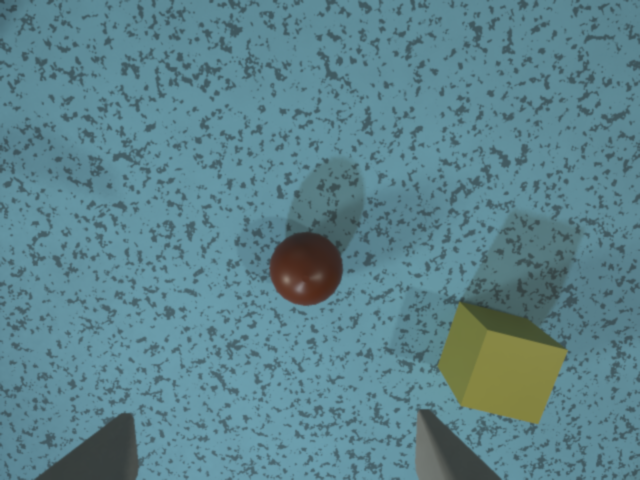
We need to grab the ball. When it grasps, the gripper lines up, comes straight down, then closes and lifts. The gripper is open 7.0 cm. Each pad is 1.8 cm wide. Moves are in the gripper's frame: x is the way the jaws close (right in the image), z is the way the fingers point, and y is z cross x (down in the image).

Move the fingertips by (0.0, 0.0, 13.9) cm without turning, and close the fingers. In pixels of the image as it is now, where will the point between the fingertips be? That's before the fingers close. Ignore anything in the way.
(296, 281)

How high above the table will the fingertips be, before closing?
5.0 cm

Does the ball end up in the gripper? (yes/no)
no
